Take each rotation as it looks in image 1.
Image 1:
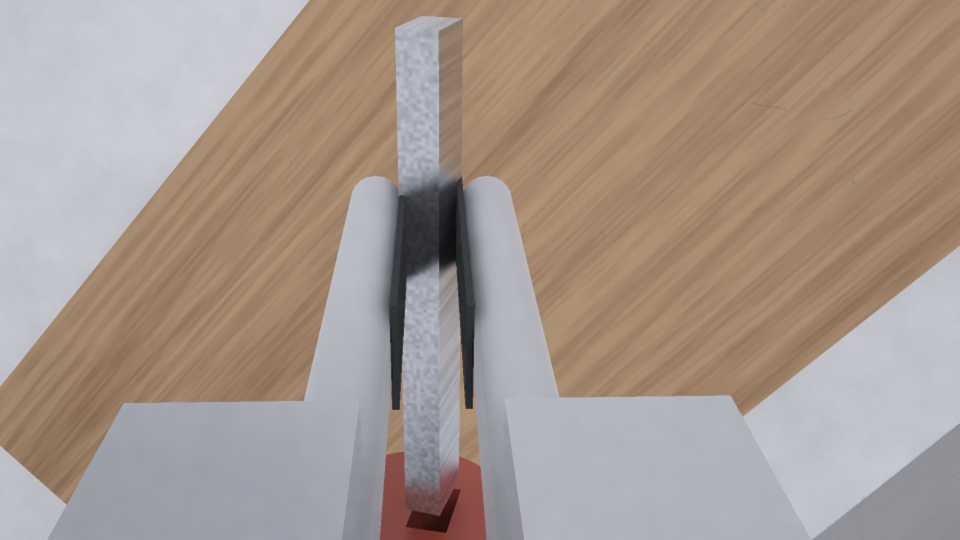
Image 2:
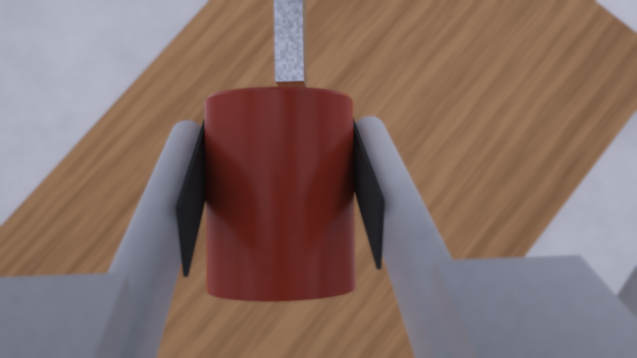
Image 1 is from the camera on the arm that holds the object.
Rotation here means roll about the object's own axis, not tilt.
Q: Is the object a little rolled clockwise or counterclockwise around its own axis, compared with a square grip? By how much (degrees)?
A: 19 degrees clockwise
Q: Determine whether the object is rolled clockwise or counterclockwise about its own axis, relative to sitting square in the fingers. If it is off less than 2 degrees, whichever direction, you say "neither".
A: Clockwise
